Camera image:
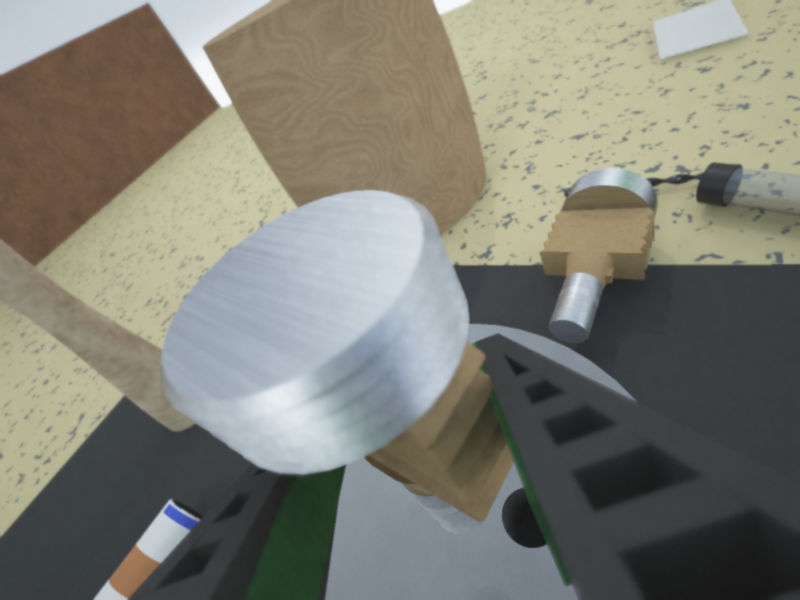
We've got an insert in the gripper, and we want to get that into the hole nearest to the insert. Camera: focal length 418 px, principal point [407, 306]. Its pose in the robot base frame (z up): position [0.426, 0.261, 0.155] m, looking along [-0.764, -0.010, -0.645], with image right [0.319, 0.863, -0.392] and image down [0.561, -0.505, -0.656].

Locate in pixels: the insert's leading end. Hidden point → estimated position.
[461, 502]
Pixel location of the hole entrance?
[530, 516]
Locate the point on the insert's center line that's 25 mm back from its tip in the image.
[425, 454]
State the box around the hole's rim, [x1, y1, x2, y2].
[501, 487, 560, 547]
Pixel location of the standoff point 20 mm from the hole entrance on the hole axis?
[512, 487]
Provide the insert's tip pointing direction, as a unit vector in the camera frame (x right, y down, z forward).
[0.36, 0.67, 0.65]
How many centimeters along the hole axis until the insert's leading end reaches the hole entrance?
2.2 cm
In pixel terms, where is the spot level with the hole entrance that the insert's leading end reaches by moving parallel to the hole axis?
[486, 530]
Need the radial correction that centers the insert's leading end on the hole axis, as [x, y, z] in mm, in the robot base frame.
[2.2, 11.9, 0.0]
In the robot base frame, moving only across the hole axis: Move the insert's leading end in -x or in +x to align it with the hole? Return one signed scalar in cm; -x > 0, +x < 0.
-0.2
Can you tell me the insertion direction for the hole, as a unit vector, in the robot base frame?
[0.00, 0.00, -1.00]
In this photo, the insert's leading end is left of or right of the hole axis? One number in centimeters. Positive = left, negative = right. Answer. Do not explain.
+1.2
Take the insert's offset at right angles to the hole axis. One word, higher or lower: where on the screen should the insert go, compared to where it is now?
higher
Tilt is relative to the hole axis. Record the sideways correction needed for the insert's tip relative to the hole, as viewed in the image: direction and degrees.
Right, 2°
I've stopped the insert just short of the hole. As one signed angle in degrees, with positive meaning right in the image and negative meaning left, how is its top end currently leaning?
2°
